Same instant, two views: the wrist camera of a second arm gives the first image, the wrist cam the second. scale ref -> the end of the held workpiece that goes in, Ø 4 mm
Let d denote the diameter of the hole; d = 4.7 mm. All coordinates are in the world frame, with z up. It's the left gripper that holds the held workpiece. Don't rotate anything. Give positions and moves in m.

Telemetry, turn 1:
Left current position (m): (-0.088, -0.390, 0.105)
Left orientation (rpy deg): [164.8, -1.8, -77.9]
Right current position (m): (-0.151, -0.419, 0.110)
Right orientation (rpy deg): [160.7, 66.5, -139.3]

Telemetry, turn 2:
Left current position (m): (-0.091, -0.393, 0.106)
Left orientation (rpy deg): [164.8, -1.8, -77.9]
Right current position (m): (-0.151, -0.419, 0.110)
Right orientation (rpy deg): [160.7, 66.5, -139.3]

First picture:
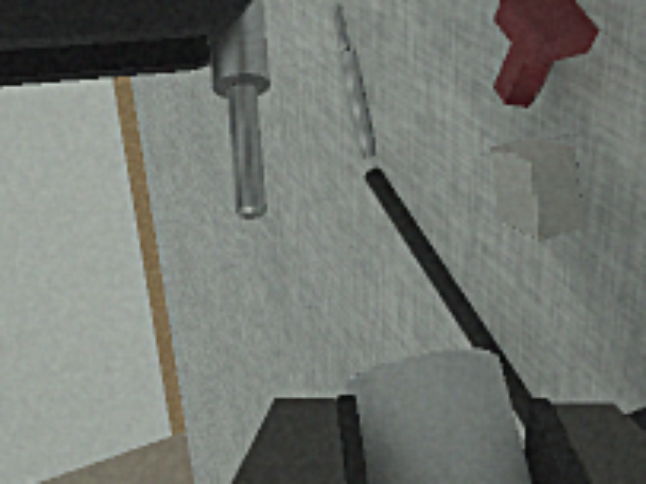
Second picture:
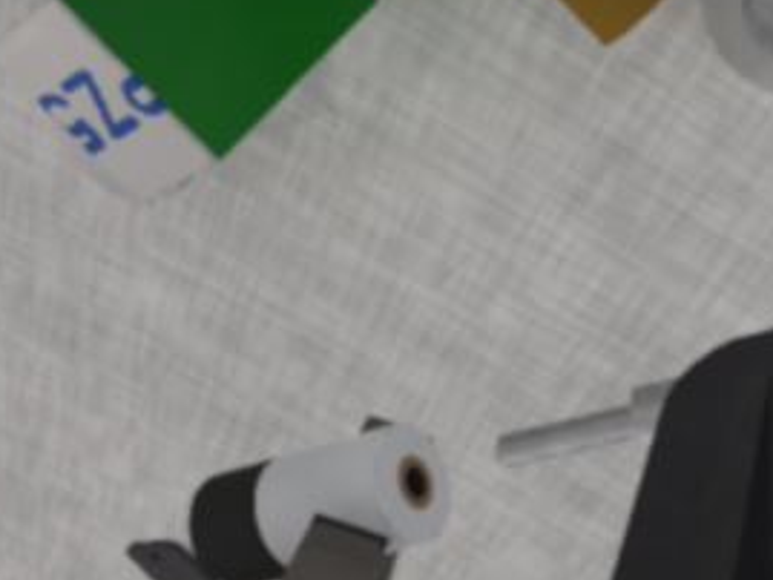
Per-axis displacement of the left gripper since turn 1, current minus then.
(-0.003, -0.003, 0.001)
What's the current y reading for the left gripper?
-0.393
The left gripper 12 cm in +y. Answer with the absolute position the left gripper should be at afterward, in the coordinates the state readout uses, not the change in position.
(-0.091, -0.273, 0.106)
